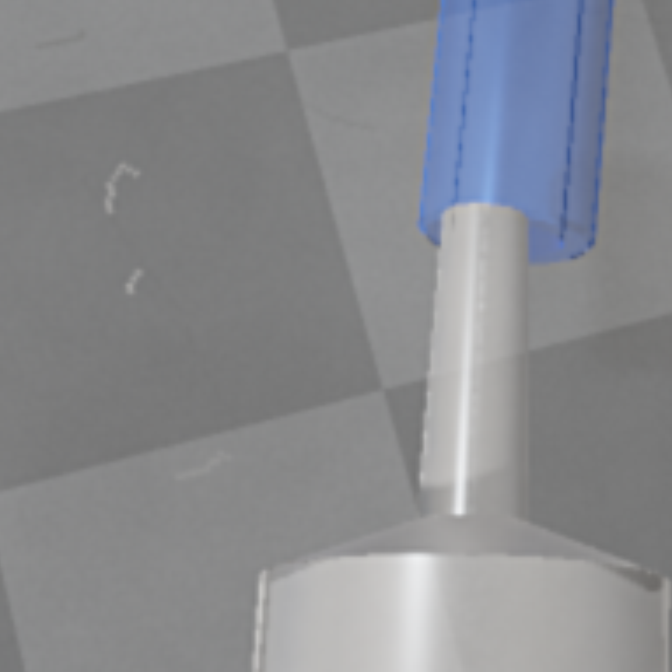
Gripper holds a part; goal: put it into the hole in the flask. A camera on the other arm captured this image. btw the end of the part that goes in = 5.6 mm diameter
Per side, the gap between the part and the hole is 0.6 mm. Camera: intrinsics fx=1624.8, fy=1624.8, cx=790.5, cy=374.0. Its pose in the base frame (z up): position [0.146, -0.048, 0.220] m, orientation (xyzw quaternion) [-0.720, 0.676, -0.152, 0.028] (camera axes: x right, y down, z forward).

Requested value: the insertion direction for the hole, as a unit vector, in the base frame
[1.00, 0.00, 0.03]

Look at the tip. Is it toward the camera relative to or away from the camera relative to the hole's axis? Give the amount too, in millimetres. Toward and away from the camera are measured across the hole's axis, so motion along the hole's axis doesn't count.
12.1 mm toward

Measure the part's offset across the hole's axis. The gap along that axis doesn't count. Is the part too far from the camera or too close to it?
Too close to the camera, by 12.1 mm.

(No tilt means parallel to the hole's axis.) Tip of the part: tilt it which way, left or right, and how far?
3° to the right

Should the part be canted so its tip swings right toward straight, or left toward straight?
Right

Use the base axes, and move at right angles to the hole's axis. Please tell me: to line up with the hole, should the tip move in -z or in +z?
-z

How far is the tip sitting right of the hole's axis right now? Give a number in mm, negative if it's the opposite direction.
-1.3

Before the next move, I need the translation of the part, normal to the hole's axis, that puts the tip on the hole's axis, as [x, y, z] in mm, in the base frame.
[0.4, -1.1, -12.2]

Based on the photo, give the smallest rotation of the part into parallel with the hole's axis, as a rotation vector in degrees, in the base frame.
[0, -2, -3]
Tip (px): [485, 217]
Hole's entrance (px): [507, 240]
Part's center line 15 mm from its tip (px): [473, 494]
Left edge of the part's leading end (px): [443, 215]
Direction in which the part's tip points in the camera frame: [-0.01, -0.97, 0.25]
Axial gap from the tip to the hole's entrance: 2.6 mm
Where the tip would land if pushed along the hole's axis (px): [489, 171]
